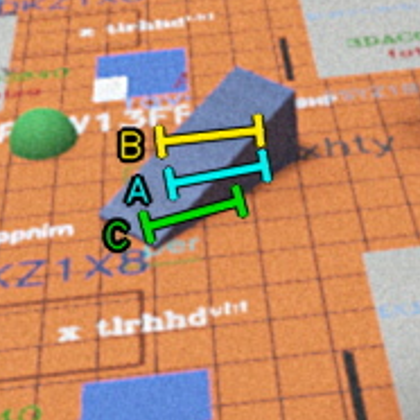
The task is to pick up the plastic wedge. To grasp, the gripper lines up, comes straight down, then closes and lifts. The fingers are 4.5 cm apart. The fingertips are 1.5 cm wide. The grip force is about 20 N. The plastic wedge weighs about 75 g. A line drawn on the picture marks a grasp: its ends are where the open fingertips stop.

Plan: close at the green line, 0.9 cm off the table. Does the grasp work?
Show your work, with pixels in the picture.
Open fingertips: (146, 226) and (239, 201)
Way in: clear.
The fingers overlap it by 0.6 cm from their tips.
They meet a corner or a slope.
That's too steep for friction to hold.
Answer: No
